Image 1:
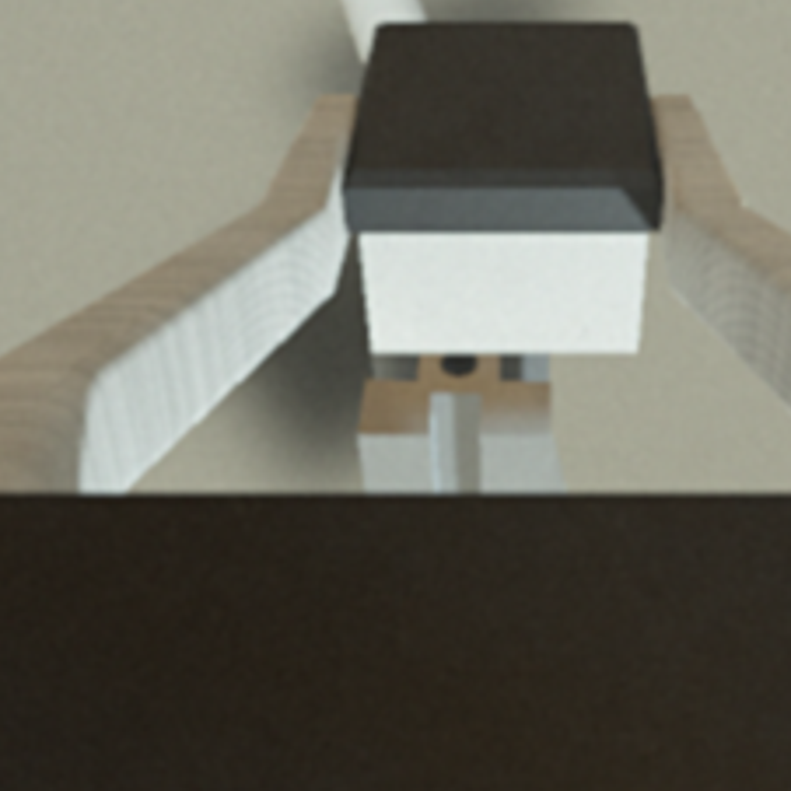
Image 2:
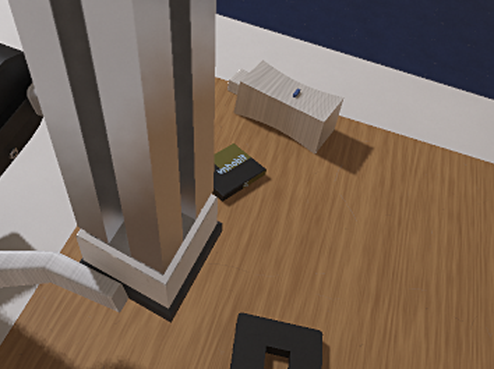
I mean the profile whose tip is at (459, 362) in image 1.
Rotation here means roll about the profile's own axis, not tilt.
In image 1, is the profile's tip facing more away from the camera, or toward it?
toward
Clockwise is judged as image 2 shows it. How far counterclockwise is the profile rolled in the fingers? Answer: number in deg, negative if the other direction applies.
-29
